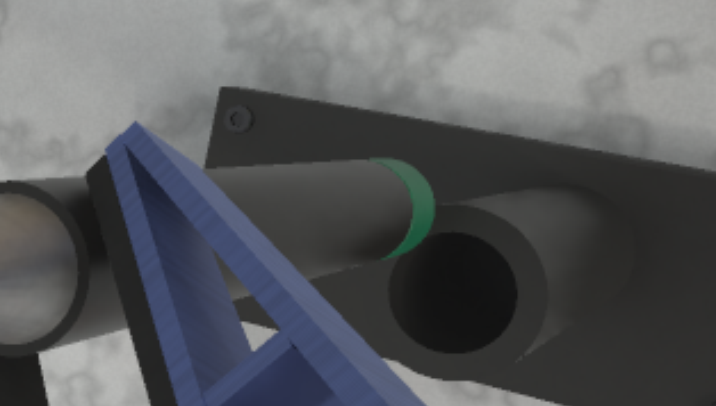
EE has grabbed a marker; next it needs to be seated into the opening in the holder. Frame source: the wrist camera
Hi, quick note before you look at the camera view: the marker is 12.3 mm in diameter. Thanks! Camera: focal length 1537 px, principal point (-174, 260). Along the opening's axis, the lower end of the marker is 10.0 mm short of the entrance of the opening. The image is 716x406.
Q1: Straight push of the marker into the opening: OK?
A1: No. Move the marker 6.0 mm right and 11.2 mm down in the image. Then guide it straight in.
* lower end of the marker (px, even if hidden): (385, 207)
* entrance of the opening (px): (451, 293)
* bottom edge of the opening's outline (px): (449, 353)
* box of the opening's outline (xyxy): [388, 232, 517, 353]
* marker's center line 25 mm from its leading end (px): (327, 216)
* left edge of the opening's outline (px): (388, 289)
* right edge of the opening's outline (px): (517, 296)
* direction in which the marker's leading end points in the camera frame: [0.56, -0.07, 0.83]
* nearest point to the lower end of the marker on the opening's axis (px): (432, 300)
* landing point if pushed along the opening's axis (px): (405, 204)
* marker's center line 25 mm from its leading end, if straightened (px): (325, 217)
